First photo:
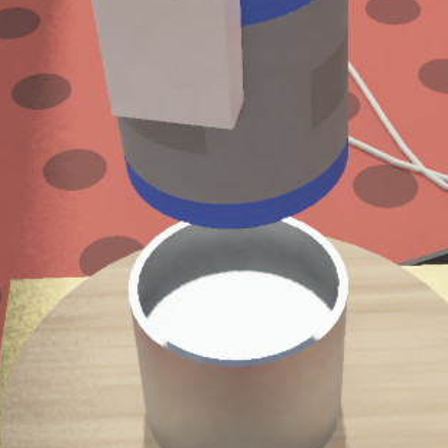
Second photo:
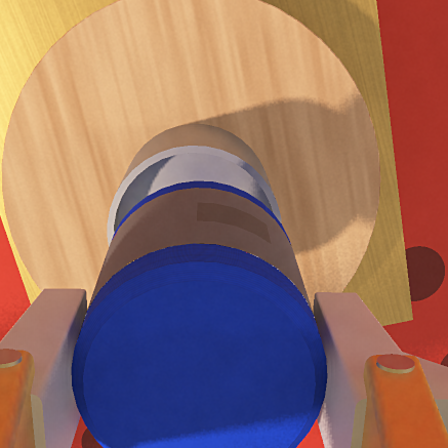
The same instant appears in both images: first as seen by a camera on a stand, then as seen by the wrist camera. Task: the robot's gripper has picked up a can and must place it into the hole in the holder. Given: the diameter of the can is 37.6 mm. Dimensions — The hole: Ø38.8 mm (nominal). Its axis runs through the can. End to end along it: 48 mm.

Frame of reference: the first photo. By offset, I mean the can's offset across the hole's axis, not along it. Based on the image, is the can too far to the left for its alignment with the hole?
No
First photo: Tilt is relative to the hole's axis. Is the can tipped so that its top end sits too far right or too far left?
left
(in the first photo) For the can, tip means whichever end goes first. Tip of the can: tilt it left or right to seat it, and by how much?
Left by 3°
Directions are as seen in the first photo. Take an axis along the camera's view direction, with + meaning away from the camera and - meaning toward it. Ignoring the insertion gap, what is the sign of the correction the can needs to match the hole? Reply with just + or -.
+
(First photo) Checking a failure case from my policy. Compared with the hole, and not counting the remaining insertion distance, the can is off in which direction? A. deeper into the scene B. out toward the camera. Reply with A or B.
B
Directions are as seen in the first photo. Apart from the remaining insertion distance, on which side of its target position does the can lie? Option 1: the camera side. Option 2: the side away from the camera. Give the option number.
1
